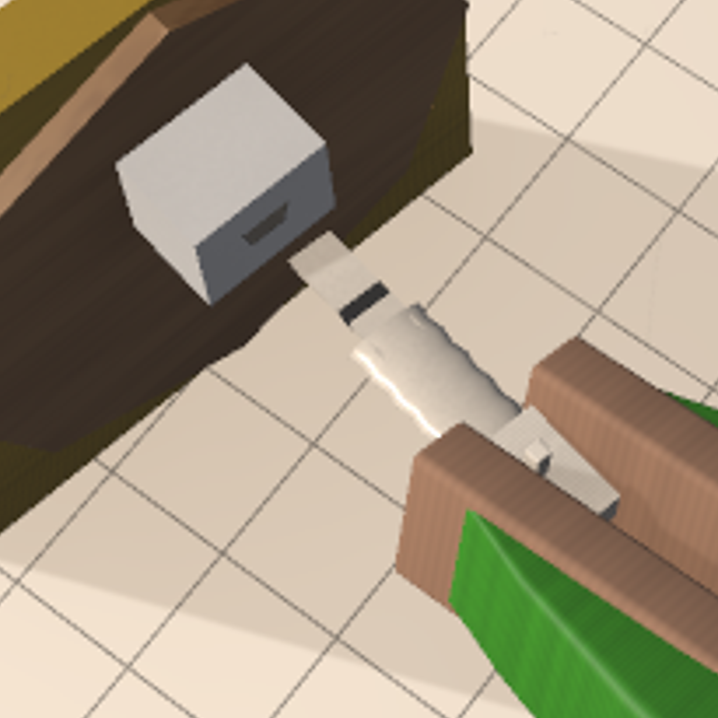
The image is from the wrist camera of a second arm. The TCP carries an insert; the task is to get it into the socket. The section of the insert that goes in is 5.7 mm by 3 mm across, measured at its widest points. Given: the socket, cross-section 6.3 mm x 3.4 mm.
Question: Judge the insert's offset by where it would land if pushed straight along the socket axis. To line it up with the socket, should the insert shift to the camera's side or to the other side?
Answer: the other side
